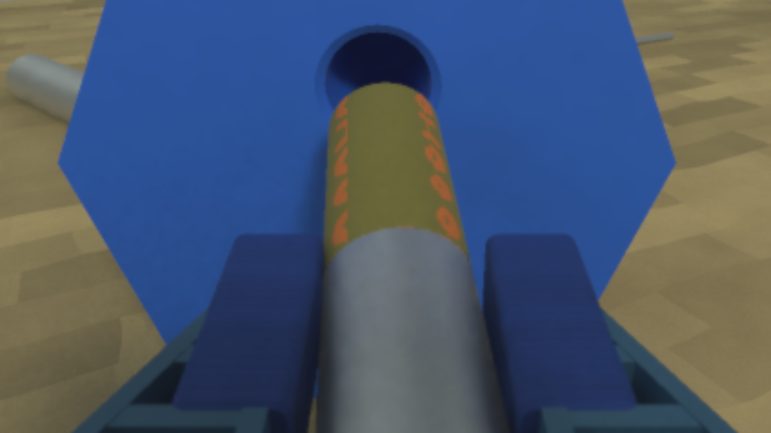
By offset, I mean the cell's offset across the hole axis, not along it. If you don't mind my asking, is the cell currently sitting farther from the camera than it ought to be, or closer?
farther

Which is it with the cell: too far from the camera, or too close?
Too far from the camera, 3.4 mm.

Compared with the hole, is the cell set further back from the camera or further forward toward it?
Further back

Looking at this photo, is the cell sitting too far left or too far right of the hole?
It's sitting too far right.

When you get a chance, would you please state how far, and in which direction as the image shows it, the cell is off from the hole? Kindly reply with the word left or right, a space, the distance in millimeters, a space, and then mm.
right 1.8 mm

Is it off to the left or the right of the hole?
right

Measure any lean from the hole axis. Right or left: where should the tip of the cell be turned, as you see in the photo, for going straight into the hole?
right

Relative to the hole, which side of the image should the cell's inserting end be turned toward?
Right

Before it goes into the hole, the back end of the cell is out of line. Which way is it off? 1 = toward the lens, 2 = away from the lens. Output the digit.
2

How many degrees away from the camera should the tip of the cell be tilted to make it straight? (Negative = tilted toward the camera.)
10°

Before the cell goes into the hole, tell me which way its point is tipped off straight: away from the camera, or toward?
Toward
